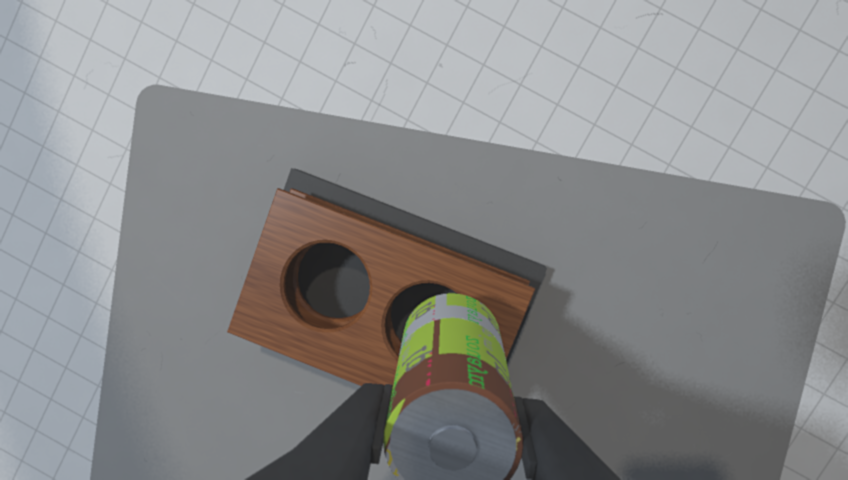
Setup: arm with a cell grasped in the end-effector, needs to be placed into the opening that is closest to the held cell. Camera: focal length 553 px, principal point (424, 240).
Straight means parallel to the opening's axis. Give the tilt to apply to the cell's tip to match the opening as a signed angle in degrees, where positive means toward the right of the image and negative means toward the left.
+2°

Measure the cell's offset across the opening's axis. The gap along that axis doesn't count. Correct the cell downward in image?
Yes

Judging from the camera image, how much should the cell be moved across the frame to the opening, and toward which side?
9.3 mm toward the left

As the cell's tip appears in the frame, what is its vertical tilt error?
Tip tilted up

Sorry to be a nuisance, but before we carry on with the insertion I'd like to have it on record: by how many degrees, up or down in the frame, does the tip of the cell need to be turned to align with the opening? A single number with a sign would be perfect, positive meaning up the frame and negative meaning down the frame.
-9°
